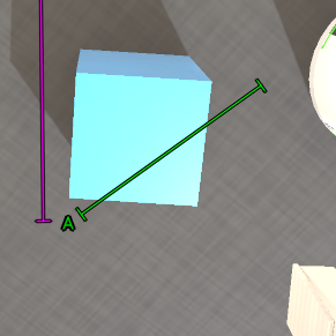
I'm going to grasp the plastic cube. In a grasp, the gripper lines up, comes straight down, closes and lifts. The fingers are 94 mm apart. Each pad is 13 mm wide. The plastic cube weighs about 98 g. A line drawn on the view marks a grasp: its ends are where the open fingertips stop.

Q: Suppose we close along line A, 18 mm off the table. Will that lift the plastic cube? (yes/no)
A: no
